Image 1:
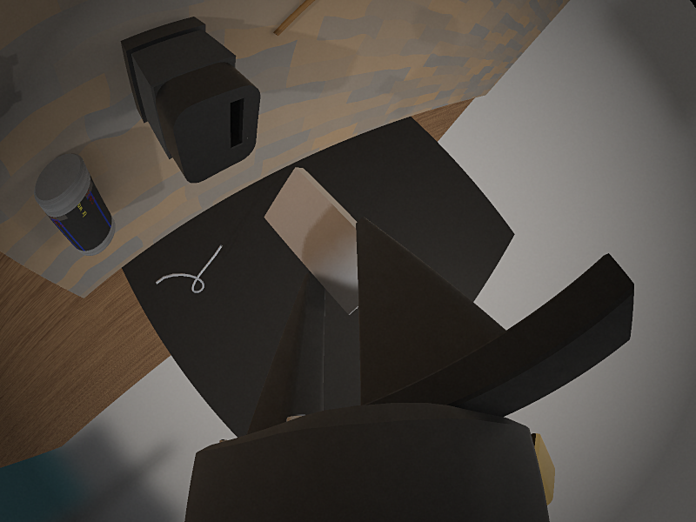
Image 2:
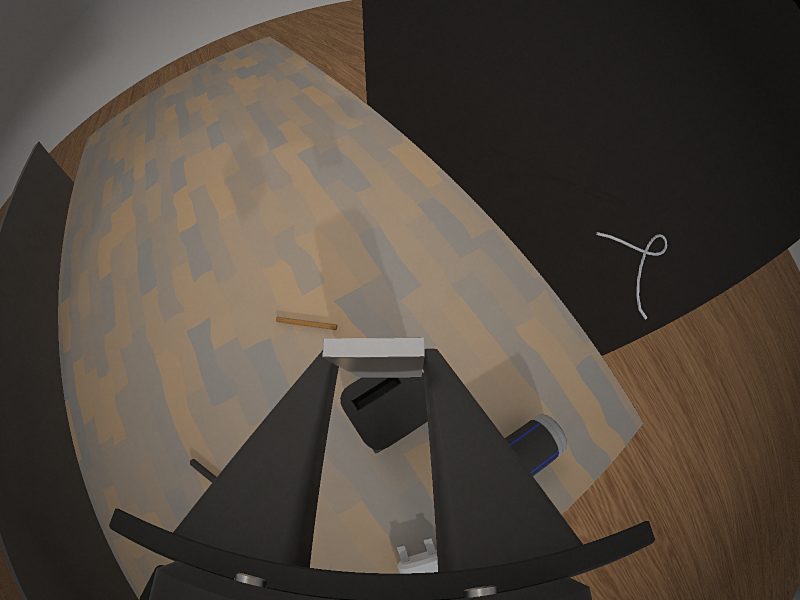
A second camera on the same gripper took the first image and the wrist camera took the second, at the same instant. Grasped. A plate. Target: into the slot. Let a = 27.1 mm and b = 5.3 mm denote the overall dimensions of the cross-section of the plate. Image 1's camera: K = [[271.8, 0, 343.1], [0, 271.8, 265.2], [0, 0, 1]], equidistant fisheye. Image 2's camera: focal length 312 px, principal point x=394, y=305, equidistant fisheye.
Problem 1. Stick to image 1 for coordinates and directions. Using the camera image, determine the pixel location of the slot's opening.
x=237, y=125
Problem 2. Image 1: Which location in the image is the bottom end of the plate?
x=282, y=192
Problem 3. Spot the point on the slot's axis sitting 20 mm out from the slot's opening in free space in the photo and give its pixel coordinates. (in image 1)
x=260, y=151
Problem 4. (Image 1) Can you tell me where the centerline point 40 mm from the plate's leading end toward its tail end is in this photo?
x=345, y=261
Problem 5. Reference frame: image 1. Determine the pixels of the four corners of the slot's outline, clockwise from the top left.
x=231, y=103, x=244, y=98, x=242, y=143, x=231, y=148
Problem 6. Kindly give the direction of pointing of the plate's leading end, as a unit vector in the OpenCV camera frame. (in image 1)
[-0.66, -0.73, 0.16]
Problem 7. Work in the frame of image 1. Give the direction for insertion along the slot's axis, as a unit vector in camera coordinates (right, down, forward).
[-0.64, -0.76, 0.06]
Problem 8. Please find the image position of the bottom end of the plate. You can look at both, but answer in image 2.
x=390, y=371
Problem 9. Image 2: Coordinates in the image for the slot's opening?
x=376, y=391
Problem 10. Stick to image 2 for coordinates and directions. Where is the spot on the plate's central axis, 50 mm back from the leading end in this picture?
x=375, y=351
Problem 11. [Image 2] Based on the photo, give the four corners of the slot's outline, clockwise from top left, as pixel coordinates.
x=352, y=400, x=394, y=373, x=401, y=382, x=358, y=409
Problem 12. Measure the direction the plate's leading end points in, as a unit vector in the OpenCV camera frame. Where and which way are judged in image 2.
[0.07, 0.32, 0.95]
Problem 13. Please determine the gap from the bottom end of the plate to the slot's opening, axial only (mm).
38.8 mm
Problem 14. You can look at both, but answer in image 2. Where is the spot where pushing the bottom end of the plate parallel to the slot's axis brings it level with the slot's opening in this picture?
x=390, y=383
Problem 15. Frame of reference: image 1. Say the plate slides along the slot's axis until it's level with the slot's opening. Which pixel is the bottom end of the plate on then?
x=236, y=138
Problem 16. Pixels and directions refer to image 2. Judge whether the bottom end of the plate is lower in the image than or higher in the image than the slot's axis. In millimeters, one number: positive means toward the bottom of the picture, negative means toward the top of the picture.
-4.4
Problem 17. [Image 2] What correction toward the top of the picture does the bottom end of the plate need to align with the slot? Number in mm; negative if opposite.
-4.4
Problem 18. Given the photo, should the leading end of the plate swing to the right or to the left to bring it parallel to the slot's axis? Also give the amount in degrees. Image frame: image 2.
Left, 4.7 degrees
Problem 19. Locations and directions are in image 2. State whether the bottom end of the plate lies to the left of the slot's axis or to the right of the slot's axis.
Right
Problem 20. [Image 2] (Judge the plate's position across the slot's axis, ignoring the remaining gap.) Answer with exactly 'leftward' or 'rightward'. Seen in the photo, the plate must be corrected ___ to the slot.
leftward
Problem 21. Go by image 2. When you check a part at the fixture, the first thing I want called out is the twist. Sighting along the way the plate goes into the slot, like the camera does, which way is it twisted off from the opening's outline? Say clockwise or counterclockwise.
clockwise
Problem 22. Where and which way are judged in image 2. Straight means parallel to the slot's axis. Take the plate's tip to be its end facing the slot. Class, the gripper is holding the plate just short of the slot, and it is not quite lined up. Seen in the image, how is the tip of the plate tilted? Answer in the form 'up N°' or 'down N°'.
up 3.8°
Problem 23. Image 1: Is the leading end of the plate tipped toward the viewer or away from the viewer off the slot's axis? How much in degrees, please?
Away, 5.7 degrees
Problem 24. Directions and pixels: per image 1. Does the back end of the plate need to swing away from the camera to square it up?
Yes
